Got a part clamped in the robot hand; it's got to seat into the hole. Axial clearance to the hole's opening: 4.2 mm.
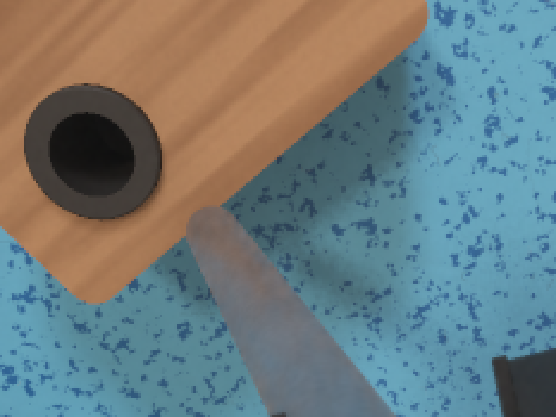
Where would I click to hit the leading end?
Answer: x=213, y=233

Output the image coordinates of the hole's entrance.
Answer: x=91, y=155

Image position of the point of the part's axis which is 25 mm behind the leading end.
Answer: x=235, y=268

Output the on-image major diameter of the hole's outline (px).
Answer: 91 px

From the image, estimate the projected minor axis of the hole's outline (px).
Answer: 78 px

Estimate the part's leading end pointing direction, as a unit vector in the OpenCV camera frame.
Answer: [-0.31, -0.35, 0.88]

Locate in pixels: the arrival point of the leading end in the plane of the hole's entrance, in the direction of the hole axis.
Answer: x=216, y=225

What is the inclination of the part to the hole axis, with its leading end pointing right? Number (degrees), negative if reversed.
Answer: -15

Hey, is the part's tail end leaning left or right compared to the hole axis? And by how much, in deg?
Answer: right, 15°

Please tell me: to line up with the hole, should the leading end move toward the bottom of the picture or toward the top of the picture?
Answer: up

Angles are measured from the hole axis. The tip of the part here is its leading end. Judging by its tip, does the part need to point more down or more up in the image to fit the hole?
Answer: up

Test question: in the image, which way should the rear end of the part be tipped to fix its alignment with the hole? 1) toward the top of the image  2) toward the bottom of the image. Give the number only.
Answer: 2
